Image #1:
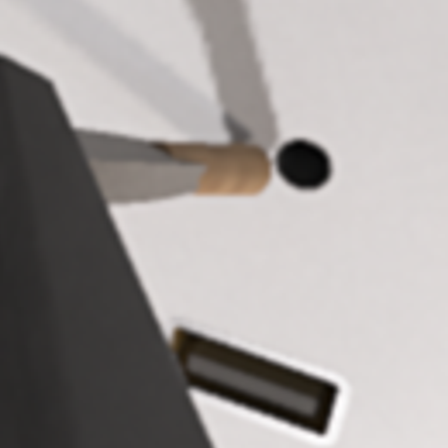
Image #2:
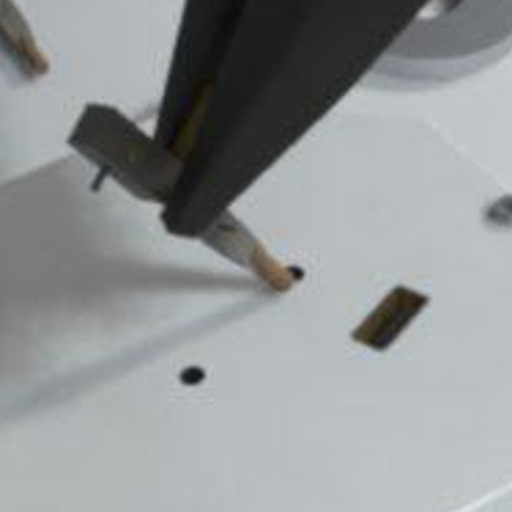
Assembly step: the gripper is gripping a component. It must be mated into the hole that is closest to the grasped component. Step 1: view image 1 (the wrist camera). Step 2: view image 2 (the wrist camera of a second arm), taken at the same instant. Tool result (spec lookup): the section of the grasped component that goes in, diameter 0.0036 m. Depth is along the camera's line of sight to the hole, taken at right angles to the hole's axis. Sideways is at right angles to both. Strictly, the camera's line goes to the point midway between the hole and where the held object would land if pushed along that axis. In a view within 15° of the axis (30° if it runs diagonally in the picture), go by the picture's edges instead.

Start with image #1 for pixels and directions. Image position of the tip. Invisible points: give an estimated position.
(252, 170)
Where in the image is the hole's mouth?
(303, 164)
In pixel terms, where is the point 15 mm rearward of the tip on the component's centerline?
(105, 166)
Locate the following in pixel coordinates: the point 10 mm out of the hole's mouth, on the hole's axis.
(260, 234)
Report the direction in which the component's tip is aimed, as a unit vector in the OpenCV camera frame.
[0.75, 0.03, 0.66]
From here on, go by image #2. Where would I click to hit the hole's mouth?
(292, 274)
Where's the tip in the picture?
(285, 283)
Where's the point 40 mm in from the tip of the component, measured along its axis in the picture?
(127, 155)
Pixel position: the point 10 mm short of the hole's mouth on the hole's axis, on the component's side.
(287, 227)
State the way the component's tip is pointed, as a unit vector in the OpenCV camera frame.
[0.63, 0.48, 0.61]
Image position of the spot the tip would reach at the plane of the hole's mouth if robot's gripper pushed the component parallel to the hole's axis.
(286, 288)
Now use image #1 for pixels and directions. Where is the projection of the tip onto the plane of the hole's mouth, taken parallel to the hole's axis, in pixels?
(257, 163)
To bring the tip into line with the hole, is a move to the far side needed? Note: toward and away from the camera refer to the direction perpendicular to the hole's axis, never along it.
no
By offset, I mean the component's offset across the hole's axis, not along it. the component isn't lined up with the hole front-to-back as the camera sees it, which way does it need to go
forward, toward the camera
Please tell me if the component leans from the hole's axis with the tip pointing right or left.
right
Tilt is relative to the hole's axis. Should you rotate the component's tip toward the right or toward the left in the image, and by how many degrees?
Toward the left, 31°
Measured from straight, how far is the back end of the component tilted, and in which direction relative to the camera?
11°, toward the camera
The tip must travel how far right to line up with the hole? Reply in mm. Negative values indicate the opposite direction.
+2.7
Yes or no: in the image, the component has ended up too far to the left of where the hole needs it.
Yes
